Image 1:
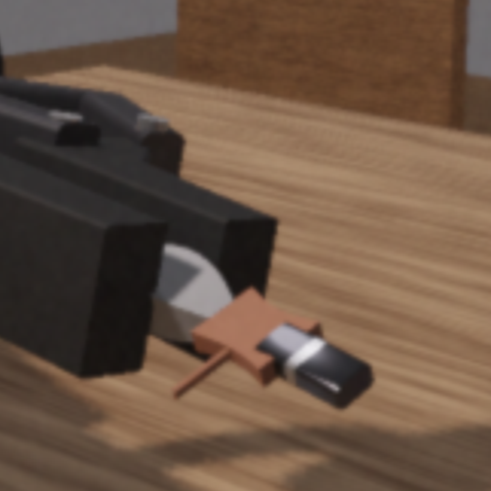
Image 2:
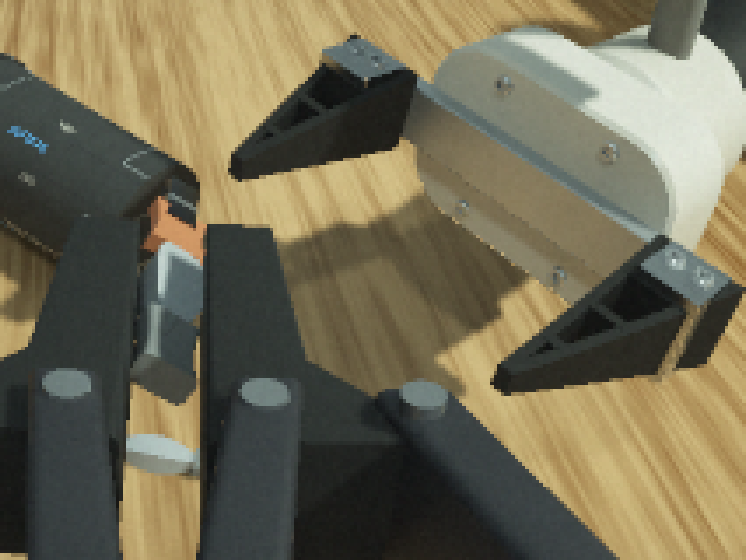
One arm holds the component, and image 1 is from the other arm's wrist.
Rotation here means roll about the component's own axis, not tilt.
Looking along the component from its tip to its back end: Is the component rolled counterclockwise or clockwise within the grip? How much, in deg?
Counterclockwise, 30°
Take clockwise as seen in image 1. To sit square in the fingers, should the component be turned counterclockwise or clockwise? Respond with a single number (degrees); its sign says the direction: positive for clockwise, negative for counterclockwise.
30
